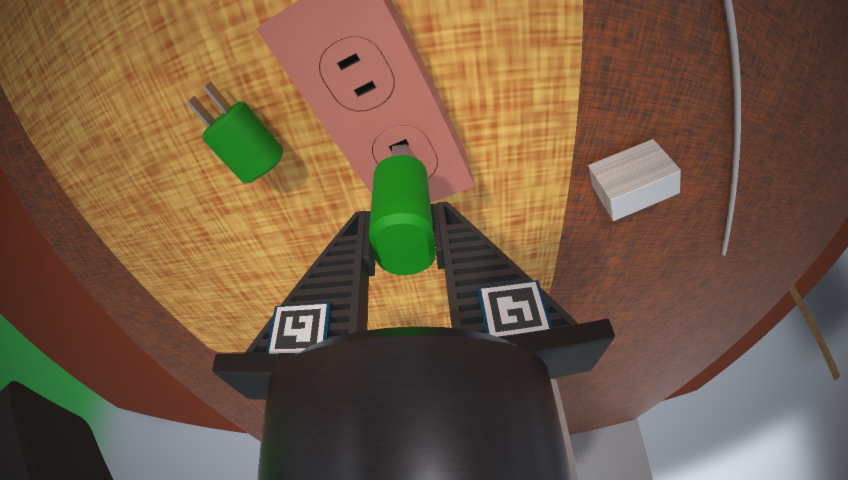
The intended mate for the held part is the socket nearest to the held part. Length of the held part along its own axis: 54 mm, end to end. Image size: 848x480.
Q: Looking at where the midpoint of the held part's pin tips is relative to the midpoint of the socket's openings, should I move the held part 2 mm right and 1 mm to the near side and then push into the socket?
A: Not yet. Turn the held part 19° counterclockwise, as seen from its back end. Then make that move, and guide it straight in.
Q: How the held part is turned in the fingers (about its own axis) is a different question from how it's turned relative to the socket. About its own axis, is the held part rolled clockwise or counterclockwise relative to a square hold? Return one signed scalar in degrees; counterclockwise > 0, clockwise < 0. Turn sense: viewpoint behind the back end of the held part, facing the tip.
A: 0
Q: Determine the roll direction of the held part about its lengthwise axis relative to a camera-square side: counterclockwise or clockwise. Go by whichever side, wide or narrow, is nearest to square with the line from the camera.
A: counterclockwise
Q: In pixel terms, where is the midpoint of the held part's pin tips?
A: (401, 158)
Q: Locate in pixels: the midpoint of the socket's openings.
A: (405, 157)
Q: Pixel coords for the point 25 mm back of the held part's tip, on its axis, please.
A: (402, 194)
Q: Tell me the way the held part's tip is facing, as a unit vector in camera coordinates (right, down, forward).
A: [-0.06, -0.72, 0.69]
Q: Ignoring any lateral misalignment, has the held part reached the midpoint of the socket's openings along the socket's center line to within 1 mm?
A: yes
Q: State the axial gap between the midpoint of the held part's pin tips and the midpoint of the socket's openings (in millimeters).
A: 0 mm
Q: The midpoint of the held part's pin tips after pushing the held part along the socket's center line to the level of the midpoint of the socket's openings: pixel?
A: (401, 158)
